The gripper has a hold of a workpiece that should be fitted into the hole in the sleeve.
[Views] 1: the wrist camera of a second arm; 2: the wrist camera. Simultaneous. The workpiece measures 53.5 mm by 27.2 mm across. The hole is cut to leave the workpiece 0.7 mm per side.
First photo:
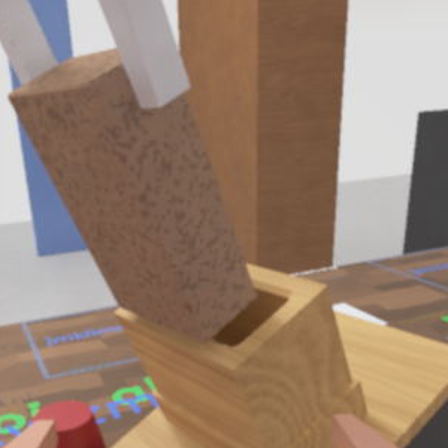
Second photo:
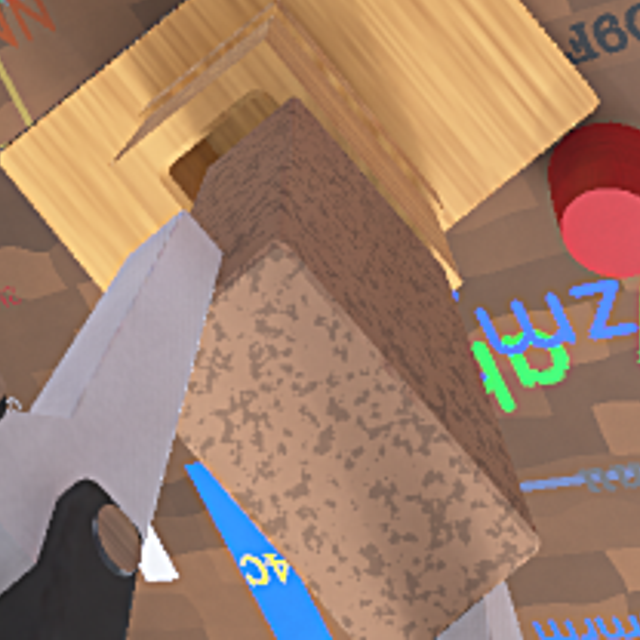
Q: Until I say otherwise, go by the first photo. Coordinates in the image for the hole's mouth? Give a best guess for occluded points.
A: [210, 300]
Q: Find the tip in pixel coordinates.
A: [183, 302]
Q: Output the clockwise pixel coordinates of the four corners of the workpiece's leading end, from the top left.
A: [120, 307], [166, 270], [256, 297], [205, 343]
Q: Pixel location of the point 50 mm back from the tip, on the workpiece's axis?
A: [129, 181]
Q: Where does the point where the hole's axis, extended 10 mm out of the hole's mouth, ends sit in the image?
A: [201, 278]
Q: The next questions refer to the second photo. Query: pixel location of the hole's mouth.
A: [285, 224]
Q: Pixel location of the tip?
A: [326, 220]
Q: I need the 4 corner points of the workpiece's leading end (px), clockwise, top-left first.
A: [209, 170], [294, 98], [442, 270], [357, 343]
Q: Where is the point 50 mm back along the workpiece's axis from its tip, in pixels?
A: [329, 326]
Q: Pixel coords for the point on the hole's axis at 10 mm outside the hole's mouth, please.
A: [284, 241]
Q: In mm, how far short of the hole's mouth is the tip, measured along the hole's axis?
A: 4 mm
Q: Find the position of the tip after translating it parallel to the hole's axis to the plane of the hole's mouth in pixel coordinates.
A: [326, 214]
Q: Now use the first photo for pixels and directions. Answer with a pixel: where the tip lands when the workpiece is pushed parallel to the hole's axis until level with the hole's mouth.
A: [187, 311]
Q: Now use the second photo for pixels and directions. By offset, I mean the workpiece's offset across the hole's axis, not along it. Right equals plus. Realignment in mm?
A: -9 mm
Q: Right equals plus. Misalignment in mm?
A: 9 mm
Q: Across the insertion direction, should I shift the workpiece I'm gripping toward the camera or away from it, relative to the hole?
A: I should shift it away from the camera.
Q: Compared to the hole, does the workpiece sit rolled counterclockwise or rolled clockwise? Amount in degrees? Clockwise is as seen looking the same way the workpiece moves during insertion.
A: counterclockwise, 1°
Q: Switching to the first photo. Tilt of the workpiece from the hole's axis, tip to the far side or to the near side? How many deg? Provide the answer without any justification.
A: 0°
